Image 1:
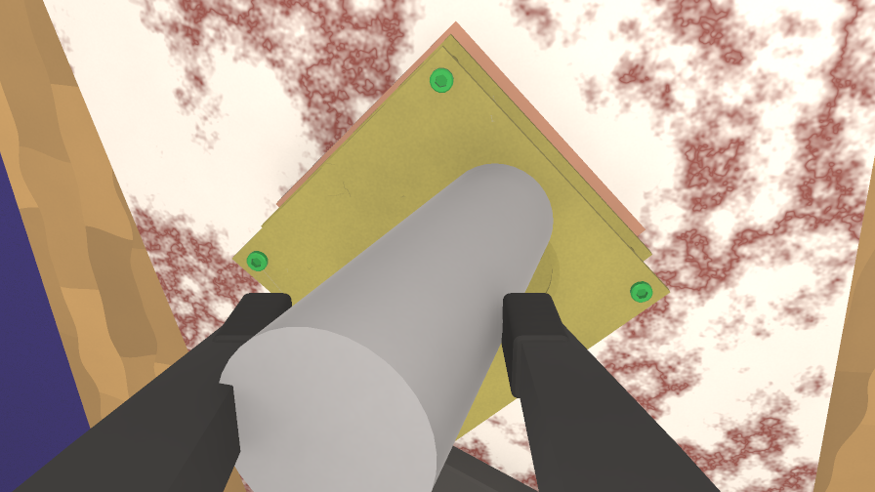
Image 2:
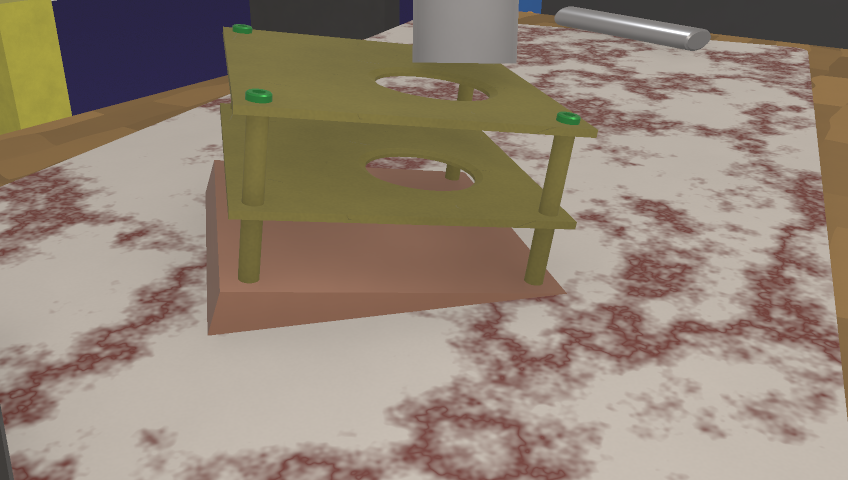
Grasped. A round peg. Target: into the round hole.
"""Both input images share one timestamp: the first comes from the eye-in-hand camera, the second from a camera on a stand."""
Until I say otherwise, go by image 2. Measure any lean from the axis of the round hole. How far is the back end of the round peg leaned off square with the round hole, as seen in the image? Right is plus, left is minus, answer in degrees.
-8°
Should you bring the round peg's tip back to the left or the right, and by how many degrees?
The left, 8°
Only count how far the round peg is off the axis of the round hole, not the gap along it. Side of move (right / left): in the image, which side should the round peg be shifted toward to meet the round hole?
Left
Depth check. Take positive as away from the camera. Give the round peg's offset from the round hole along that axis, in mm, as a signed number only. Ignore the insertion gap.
+16.0
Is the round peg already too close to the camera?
No
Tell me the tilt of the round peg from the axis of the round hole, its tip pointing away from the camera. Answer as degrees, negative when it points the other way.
-11
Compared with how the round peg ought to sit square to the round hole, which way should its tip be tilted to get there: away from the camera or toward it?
Away from the camera
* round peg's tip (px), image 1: x=496, y=219
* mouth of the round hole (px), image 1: x=495, y=274
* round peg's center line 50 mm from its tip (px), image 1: x=439, y=290
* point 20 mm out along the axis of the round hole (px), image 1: x=494, y=311
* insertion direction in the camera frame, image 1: [0.10, -0.42, 0.90]
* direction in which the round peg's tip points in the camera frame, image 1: [0.30, -0.30, 0.91]
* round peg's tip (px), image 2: x=464, y=63
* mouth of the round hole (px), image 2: x=433, y=83
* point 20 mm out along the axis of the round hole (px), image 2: x=444, y=5
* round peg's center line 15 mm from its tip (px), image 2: x=465, y=7
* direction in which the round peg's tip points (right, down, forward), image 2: [-0.01, 0.98, 0.22]
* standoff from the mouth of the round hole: 3.4 mm
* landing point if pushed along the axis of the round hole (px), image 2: x=462, y=75
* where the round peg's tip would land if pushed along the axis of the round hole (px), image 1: x=496, y=214
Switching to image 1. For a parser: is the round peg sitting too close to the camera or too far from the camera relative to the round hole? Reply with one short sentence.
It is too close to the camera.
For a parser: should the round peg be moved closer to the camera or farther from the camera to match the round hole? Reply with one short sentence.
It should be moved farther from the camera.
